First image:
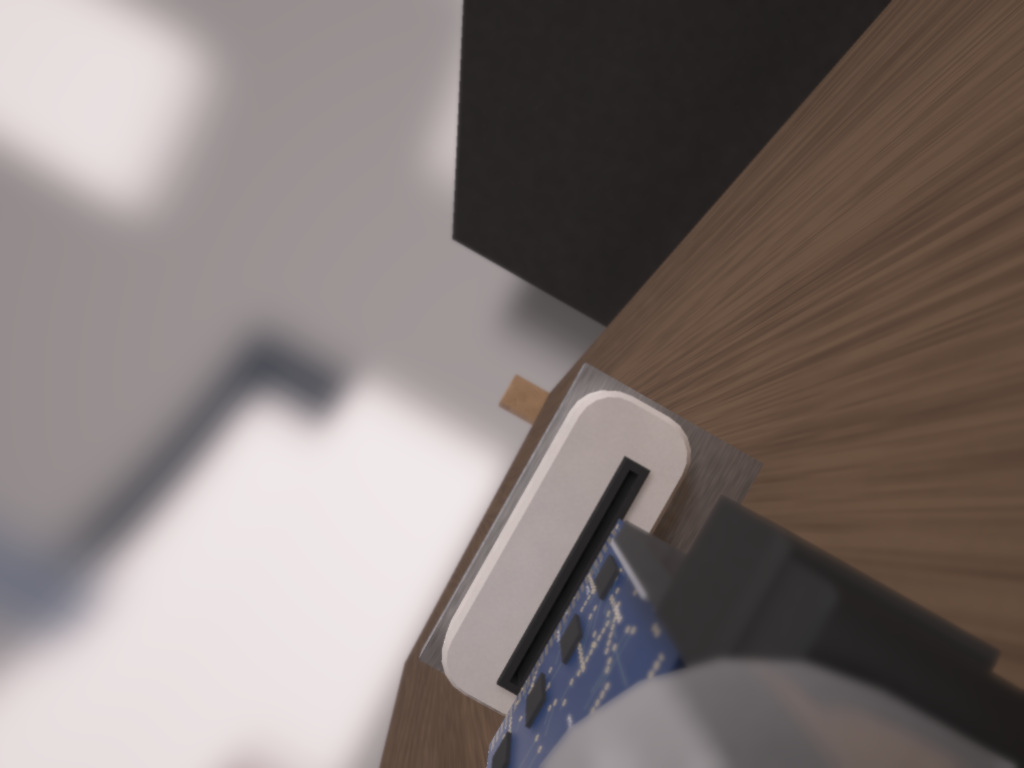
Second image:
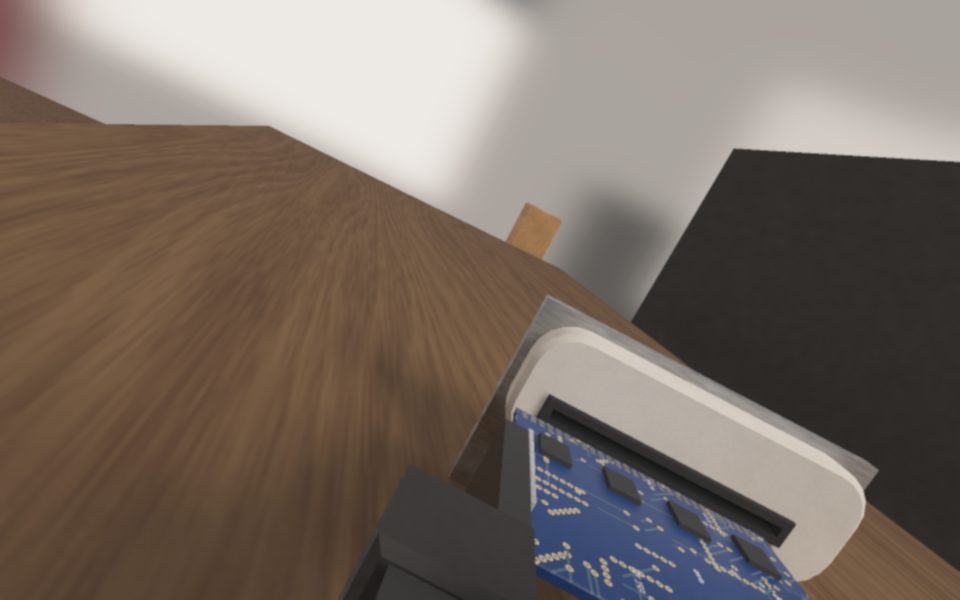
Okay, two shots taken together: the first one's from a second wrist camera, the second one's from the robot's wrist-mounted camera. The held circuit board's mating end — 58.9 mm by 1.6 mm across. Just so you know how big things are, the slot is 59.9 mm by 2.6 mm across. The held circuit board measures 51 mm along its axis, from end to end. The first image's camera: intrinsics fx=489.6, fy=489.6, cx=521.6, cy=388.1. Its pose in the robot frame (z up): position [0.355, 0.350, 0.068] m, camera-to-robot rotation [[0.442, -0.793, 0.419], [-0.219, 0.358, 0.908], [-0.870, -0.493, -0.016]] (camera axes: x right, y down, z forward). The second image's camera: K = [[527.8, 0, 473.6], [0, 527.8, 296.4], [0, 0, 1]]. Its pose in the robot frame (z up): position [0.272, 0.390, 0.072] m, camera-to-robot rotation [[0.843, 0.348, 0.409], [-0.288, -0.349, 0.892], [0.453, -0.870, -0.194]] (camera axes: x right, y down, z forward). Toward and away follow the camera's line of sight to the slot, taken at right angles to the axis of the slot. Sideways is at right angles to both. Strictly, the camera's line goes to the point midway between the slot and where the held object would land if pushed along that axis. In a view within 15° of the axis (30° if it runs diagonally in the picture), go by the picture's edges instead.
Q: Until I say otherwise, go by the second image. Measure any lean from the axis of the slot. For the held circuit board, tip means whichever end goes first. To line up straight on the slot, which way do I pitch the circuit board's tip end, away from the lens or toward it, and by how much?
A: Toward the lens, 2.0°
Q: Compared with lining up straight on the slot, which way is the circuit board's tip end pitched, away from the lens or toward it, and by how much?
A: Away from the lens, 2.0°
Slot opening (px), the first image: (573, 578)
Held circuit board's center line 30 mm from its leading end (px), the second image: (677, 563)
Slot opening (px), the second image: (665, 473)
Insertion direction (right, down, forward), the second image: [0.09, -0.17, 0.98]
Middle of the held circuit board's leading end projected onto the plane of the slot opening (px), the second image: (628, 453)
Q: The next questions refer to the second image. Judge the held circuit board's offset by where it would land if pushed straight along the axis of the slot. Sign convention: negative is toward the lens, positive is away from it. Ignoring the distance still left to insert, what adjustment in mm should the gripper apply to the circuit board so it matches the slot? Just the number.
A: 8.0
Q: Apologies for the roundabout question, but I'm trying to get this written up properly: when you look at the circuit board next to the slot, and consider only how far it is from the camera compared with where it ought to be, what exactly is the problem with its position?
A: It's too close to the camera
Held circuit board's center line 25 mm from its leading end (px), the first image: (563, 706)
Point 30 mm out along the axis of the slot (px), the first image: (593, 642)
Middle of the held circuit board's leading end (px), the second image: (637, 474)
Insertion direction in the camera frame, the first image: [-0.01, -0.01, 1.00]
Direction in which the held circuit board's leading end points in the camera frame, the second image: [0.09, -0.13, 0.99]
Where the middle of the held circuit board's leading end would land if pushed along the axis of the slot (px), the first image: (553, 612)
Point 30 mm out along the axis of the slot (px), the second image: (709, 557)
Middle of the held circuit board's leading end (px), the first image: (557, 633)
